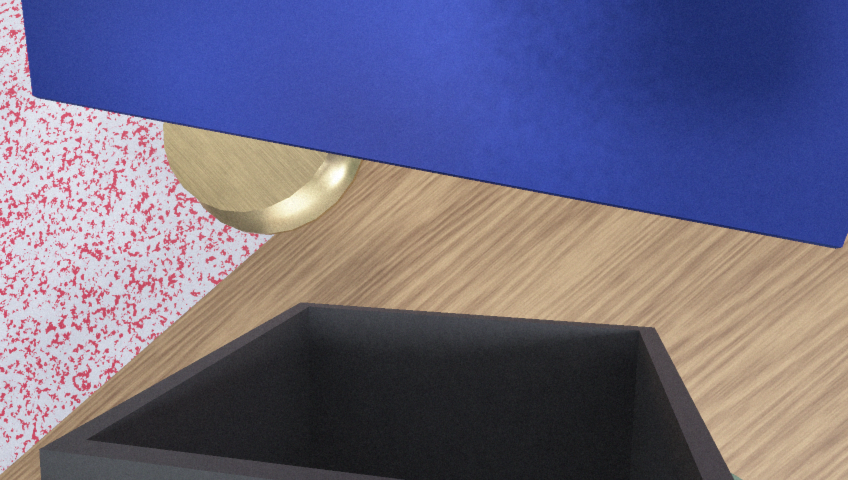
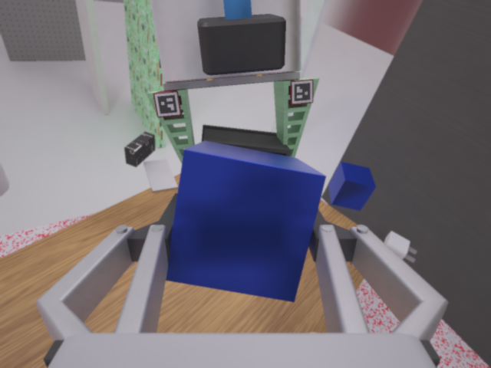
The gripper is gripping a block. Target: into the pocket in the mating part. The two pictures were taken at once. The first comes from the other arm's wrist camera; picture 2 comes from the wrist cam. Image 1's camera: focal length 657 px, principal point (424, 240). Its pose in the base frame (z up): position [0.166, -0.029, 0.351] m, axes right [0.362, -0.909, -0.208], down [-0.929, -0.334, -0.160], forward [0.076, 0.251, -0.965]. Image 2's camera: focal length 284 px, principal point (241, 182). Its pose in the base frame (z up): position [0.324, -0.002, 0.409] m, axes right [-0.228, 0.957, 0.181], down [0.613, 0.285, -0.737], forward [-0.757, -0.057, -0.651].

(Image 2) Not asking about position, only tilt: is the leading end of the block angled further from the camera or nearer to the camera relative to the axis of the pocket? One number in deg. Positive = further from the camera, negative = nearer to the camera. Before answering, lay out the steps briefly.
If it were straight, the block would be seen about 29° from end-on
It's seen about 14° from end-on
Its tail end leans 29 - 14 = 15° nearer to the camera, so its leading end points further from the camera
So: 15
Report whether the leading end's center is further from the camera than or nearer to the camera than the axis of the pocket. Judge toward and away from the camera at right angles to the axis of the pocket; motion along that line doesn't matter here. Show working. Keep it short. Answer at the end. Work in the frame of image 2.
Image 2: leading end at (242, 193), pocket at (242, 185)
Image 1: leading end at (470, 101), pocket at (433, 371)
Let g be the gap along the axis, d the offset away from image 2's camera, and s the offset to the right in image 2
s ≈ -1.4 mm
In image 2 it looks 5.1 mm out along the axis: 0.46 g + 0.89 d + 0.01 s = 5.1
In image 1 it looks 29.4 mm out along the axis: 0.95 g + 0.32 d - 0.05 s = 29.4
Solving: g = 35.0 mm, d = -12.4 mm
So: nearer
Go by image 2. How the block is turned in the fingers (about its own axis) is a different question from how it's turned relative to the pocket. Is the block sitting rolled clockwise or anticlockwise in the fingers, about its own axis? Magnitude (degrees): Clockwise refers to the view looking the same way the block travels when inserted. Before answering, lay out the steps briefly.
Across its leading end, its midline runs from (197, 185) to (286, 202)
Square in the fingers, that would run from (197, 193) to (287, 193)
So it's rolled about 11° clockwise
So: clockwise, 11°
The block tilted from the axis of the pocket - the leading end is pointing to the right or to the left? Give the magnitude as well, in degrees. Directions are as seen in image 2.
right, 3°
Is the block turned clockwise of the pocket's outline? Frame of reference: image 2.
Yes.
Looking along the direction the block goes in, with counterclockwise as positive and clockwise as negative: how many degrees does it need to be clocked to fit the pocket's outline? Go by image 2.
3°
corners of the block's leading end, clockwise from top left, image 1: (32, 98), (331, 45), (718, 102), (840, 251)
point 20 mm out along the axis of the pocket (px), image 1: (437, 224)
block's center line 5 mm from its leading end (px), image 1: (476, 54)
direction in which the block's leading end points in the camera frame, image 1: [-0.11, 0.92, 0.38]
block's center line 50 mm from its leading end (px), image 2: (242, 218)
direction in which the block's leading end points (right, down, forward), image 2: [0.00, -0.20, 0.98]
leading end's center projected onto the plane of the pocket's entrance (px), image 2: (237, 172)
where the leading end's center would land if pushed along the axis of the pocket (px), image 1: (461, 405)
